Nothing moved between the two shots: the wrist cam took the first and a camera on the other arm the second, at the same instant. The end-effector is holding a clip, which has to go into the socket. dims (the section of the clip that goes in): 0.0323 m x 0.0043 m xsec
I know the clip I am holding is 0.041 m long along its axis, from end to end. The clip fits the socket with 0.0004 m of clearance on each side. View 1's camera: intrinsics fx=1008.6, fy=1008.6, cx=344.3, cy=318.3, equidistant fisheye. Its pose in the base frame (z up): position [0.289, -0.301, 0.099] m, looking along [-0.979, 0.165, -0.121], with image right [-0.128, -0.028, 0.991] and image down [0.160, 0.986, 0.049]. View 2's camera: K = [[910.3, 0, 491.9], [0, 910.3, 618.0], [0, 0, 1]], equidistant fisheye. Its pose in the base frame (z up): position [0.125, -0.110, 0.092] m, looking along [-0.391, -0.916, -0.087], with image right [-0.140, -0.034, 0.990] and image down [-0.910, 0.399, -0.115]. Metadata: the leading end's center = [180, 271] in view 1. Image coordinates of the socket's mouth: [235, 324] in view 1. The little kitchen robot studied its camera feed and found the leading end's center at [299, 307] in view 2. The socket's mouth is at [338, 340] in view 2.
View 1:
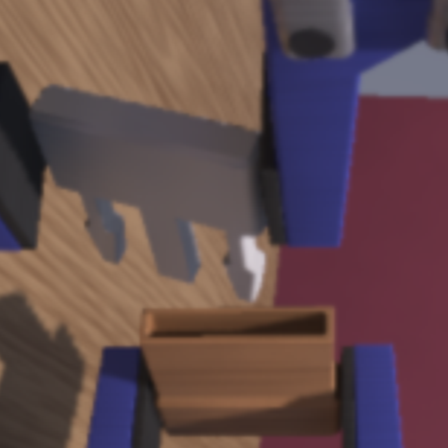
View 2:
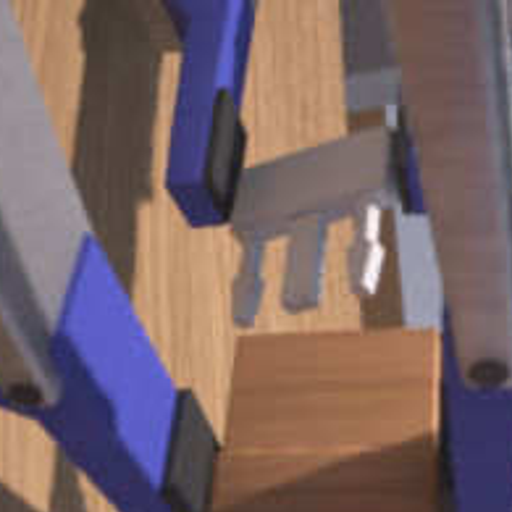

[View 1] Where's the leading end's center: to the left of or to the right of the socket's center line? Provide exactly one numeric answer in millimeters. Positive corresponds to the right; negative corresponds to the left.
-7.8
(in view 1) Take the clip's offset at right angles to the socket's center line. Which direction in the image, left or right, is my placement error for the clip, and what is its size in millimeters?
Left, 7.8 mm
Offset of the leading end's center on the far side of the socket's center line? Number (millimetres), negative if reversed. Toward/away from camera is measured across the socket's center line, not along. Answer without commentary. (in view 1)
6.6
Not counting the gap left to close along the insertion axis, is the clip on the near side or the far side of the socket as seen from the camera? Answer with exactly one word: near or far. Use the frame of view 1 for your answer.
far
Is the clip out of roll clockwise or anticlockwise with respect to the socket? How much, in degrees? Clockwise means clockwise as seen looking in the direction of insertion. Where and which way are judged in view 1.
clockwise, 18°
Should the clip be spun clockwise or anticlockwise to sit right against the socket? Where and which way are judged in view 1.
anticlockwise
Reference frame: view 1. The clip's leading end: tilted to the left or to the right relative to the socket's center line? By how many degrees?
right, 1°
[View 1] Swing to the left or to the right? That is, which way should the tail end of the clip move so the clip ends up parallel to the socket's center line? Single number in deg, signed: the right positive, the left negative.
1
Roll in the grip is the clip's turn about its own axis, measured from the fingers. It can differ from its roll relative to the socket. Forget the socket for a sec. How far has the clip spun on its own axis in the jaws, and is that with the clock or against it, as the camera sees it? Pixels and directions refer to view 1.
18 degrees with the clock
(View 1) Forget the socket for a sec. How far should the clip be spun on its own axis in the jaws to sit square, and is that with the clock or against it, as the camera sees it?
18 degrees against the clock
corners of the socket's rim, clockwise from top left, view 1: [147, 312], [326, 311], [326, 335], [145, 337]
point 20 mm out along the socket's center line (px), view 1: [225, 264]
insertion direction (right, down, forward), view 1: [-0.01, 0.49, 0.87]
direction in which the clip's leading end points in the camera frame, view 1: [0.00, 0.49, 0.87]
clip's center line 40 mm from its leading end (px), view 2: [318, 157]
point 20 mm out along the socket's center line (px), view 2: [347, 253]
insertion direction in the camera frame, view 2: [0.00, 0.96, -0.27]
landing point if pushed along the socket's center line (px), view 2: [293, 356]
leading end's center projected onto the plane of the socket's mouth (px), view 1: [188, 302]
